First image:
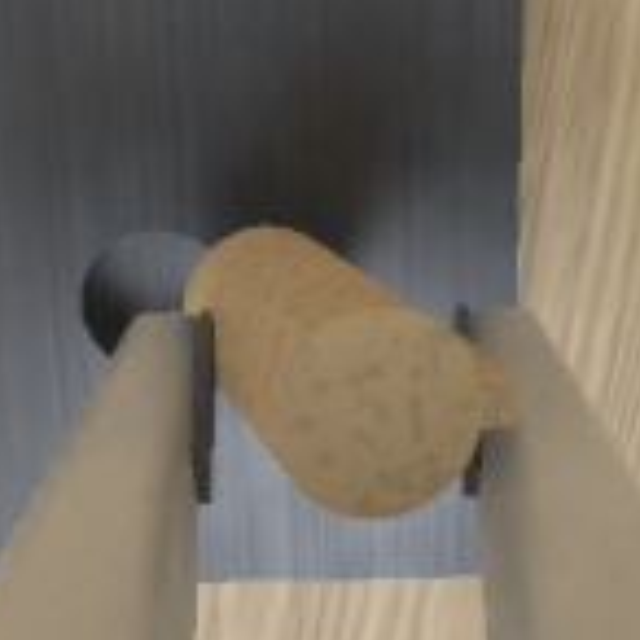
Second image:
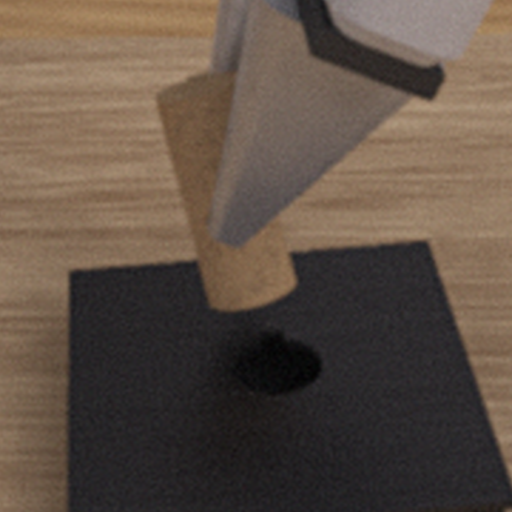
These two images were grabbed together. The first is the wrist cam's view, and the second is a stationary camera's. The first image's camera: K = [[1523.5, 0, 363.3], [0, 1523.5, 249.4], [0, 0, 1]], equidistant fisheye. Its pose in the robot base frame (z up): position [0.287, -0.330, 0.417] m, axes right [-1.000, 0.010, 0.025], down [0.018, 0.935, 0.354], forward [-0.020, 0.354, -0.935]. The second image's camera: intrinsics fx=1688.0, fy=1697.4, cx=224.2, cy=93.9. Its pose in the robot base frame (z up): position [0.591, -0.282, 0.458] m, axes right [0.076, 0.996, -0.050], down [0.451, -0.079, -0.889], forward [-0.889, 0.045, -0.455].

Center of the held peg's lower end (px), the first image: [265, 308]
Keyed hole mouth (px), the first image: [158, 305]
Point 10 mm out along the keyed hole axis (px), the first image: [149, 339]
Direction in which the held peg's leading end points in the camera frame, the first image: [-0.27, -0.16, 0.95]
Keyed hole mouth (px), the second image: [277, 366]
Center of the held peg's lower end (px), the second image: [252, 291]
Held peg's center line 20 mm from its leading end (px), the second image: [229, 202]
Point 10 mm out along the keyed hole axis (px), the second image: [275, 325]
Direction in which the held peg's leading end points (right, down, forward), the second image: [0.25, 0.94, 0.22]
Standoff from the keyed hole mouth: 10 mm
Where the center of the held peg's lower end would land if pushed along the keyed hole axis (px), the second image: [254, 330]
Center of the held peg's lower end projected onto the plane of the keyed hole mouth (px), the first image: [268, 276]

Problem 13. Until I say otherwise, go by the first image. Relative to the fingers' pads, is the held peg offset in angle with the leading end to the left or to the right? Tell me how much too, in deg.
Left, 15°

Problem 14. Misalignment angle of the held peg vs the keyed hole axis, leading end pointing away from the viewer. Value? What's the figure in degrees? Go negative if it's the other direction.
14

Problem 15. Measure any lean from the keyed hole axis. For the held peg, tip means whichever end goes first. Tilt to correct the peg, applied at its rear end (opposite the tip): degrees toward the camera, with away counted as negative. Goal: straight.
-14°

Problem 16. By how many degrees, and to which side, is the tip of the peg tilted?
12° to the left

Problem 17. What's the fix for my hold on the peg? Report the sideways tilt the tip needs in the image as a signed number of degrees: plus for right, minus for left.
12°

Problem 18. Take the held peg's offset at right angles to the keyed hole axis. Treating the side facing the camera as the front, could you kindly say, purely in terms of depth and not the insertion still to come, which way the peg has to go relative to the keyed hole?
Toward the back

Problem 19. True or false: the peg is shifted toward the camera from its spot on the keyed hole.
True

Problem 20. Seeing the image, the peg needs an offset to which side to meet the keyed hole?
The left

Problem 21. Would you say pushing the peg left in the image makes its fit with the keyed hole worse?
No

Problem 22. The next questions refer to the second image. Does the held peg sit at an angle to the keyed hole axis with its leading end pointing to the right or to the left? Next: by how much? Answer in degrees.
Right, 11°

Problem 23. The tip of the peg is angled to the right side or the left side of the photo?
It is angled to the right side.
